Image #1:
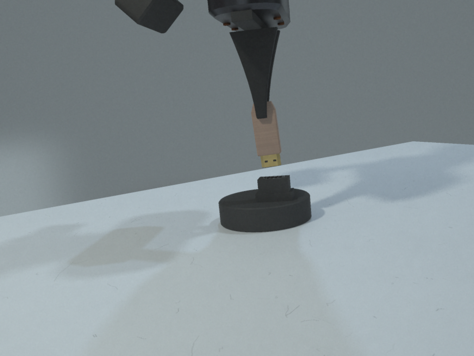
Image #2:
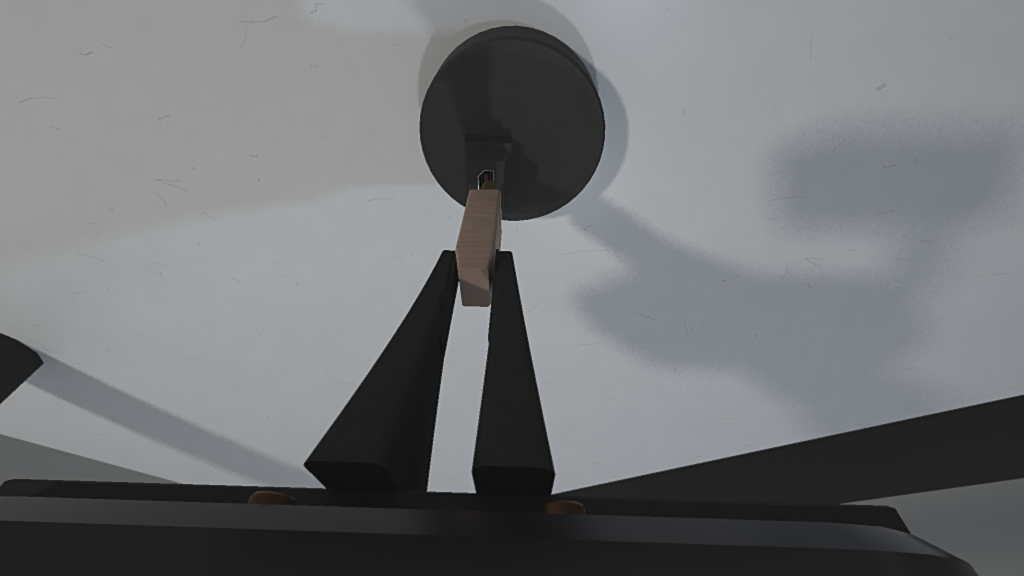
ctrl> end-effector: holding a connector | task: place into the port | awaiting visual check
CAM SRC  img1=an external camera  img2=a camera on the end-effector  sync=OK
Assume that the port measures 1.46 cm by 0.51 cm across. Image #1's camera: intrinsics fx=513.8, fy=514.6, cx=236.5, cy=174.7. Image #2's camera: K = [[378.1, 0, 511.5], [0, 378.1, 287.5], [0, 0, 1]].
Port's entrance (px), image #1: (273, 177)
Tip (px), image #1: (271, 166)
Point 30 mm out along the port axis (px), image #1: (270, 136)
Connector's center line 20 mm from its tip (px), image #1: (267, 138)
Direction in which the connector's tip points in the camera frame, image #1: [0.15, 0.98, 0.15]
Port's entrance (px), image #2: (486, 189)
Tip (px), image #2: (488, 199)
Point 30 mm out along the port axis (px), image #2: (478, 241)
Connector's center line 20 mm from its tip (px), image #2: (483, 231)
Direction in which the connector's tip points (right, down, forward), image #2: [0.03, -0.66, 0.75]
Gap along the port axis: 8 mm
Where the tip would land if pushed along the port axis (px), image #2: (489, 187)
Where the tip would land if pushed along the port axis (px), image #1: (272, 177)

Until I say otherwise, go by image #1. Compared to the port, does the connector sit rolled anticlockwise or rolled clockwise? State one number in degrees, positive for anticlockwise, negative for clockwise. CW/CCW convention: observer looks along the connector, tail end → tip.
2.7

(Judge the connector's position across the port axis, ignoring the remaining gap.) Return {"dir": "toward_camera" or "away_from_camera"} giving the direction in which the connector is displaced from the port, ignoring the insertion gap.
{"dir": "away_from_camera"}

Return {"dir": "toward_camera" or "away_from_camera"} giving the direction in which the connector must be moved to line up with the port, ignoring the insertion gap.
{"dir": "toward_camera"}

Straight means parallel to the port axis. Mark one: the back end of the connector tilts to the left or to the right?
left

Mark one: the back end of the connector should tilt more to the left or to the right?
right

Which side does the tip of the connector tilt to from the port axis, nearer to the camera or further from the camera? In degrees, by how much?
0.6° nearer

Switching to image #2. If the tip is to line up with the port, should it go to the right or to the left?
Left

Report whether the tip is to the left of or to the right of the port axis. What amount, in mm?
1 mm right
